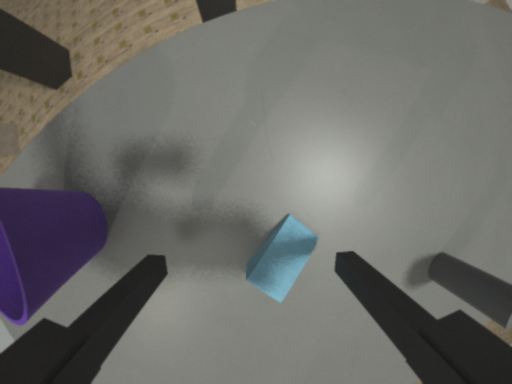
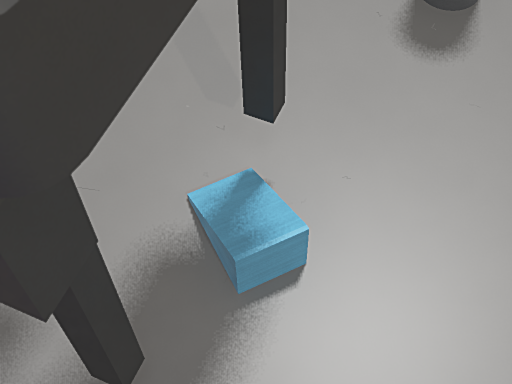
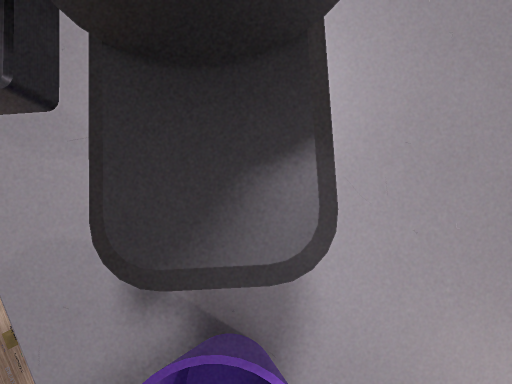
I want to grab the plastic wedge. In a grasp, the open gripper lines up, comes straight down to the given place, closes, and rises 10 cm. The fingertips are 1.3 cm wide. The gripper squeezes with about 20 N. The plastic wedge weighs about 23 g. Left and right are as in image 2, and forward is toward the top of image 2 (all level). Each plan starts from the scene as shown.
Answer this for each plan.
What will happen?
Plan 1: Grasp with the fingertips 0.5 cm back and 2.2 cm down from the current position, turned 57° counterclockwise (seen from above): The fingers miss it, and close on air.
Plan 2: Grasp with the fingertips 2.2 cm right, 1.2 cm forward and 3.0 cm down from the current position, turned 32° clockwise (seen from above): It's held firmly, and lifts cleanly.
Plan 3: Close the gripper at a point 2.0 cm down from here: It slips out of the fingers as they lift.
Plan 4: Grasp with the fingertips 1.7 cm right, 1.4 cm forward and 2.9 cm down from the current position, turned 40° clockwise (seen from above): It's held firmly, and lifts cleanly.
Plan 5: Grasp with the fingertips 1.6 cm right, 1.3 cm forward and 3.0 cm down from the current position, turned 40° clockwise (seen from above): It's held firmly, and lifts cleanly.
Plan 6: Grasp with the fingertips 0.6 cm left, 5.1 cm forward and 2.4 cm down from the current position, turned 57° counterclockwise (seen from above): A finger hits the plastic wedge on the way in.
